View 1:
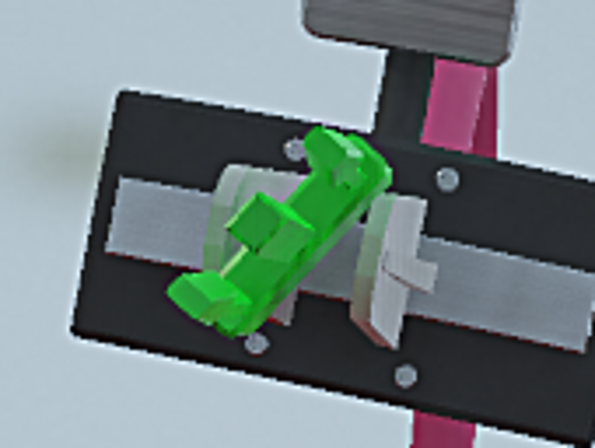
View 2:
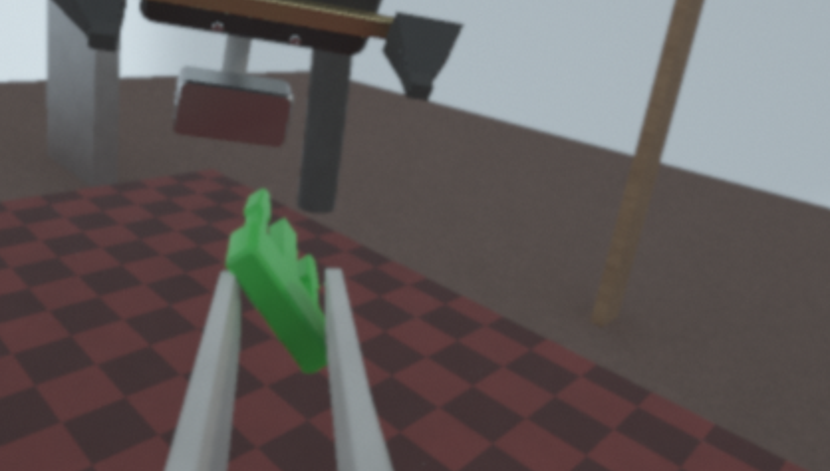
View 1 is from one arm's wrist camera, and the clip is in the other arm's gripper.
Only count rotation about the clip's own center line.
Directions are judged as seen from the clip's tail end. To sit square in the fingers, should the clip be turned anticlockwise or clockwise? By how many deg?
31 degrees clockwise
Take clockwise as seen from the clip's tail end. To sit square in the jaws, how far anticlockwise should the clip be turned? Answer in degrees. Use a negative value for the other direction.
-31
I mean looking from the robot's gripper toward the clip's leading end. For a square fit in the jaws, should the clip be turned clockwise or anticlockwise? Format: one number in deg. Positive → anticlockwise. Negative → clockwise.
-31
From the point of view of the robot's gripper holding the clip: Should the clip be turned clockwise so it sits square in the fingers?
Yes
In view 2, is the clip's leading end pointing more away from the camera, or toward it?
Away
